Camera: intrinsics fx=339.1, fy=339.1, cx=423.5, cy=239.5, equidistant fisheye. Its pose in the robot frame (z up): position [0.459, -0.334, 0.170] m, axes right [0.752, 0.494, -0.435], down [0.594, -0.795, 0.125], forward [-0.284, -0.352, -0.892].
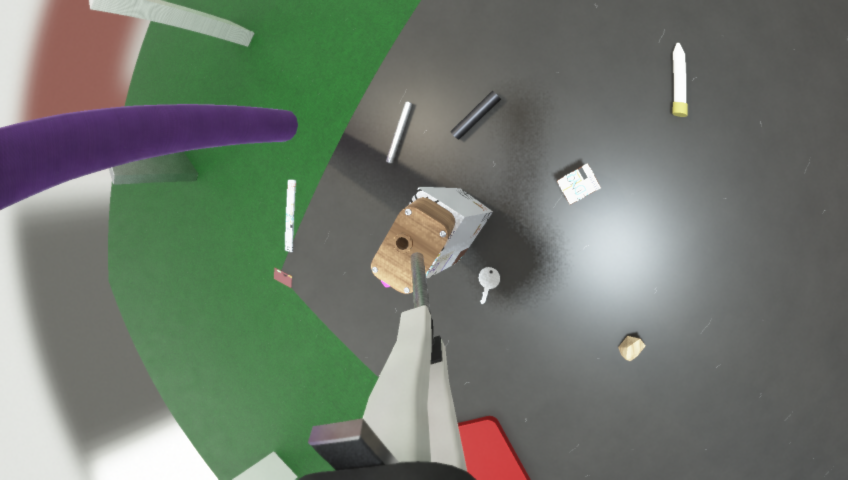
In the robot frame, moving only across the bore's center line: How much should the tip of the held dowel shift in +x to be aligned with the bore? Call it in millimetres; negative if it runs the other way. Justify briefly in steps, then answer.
Move right ≈ -12.9 mm, along [0.83, 0.51, -0.24]
Move down in the image ≈ -6.7 mm, along [0.49, -0.86, -0.14]
x: -12.9 × 0.83 + -6.7 × 0.49 = -14.0 mm
Answer: -14.0
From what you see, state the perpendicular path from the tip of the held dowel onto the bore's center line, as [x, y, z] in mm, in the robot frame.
[-14.0, -0.7, 4.0]
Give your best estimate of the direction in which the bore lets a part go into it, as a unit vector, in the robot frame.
[-0.28, 0.00, -0.96]
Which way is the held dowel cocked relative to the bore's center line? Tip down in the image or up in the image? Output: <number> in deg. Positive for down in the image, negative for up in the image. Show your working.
Tip at [416, 256]
30 mm back along its center line: [419, 284]
If it were straight, that would be at [406, 272]
The difference has a component of 12.3 px down in the image
At about 1.43 px/mm, that's 12.3 / 1.43 = 8.6 mm
Its rear end leans asin(8.6 / 30) = 17° that way, so its tip points up in the image
Answer: -17
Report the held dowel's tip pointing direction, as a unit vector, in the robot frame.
[-0.62, 0.11, -0.78]
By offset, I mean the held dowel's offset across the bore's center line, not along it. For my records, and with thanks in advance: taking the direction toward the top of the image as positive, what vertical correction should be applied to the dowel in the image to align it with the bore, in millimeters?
+6.7 mm
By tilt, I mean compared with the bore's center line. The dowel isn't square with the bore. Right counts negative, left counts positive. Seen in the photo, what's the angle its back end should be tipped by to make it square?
16°
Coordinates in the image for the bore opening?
[402, 243]
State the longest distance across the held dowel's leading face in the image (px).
11 px
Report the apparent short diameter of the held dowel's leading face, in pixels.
9 px
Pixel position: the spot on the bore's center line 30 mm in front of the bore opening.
[390, 256]
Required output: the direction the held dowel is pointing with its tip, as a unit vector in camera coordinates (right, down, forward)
[-0.08, -0.55, 0.83]
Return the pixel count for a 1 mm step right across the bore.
1.3
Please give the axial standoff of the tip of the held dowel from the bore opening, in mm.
7.9 mm
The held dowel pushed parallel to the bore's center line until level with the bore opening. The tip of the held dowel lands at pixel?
[419, 253]
